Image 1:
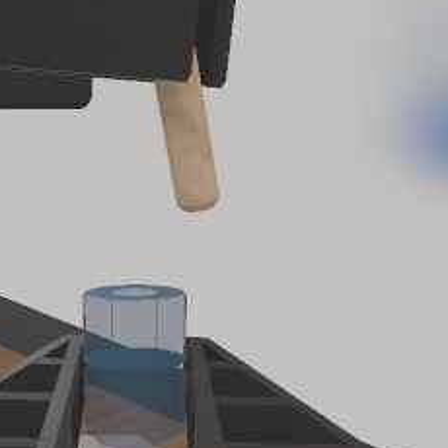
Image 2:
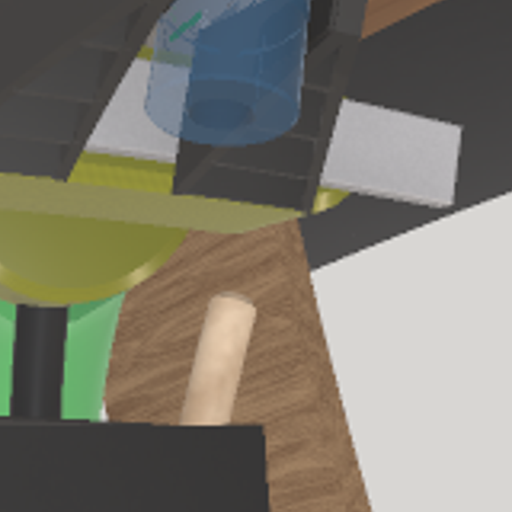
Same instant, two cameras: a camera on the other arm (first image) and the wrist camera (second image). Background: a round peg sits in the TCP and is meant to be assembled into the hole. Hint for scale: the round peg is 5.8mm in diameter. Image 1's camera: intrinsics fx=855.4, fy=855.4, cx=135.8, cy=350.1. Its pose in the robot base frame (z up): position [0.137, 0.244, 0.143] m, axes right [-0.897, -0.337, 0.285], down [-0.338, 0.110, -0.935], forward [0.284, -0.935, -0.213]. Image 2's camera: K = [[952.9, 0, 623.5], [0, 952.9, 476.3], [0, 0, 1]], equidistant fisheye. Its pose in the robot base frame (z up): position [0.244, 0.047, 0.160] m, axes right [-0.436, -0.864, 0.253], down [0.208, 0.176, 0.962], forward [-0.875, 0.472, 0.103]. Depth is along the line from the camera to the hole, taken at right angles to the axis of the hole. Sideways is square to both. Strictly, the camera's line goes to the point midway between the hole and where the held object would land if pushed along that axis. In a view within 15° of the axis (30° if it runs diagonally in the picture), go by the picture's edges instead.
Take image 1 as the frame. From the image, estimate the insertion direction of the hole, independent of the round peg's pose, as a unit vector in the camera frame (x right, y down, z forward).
[0.01, 0.97, 0.23]
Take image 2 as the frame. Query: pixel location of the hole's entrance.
[221, 114]
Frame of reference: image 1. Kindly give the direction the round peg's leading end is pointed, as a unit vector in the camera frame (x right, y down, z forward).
[0.19, 0.93, 0.30]
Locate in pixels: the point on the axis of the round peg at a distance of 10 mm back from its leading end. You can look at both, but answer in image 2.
[214, 378]
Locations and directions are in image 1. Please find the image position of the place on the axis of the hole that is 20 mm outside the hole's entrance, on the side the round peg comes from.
[133, 161]
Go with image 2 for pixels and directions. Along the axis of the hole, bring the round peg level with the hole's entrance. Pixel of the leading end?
[243, 187]
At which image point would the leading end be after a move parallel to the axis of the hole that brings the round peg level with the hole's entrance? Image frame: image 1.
[198, 312]
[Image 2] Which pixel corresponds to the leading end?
[235, 296]
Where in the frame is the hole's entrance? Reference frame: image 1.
[134, 292]
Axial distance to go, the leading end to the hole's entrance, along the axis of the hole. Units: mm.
14 mm
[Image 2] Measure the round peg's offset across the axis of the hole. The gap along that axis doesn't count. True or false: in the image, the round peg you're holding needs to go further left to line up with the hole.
True
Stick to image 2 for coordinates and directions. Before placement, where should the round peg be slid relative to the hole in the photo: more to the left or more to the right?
It should be slid more to the left.
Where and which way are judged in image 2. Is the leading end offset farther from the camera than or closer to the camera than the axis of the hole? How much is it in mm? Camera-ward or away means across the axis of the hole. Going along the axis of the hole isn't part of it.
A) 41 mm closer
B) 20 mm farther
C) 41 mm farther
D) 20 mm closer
B
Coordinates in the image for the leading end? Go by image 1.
[199, 209]
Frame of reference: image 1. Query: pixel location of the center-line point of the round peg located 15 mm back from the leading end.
[179, 93]
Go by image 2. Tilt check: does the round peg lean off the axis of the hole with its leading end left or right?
right
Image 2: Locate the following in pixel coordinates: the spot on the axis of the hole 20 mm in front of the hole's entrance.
[204, 300]
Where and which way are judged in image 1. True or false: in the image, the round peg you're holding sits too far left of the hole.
False
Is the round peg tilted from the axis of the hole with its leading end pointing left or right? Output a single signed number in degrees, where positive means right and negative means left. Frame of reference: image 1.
10.8
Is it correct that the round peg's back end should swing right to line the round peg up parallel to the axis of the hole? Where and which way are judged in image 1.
yes
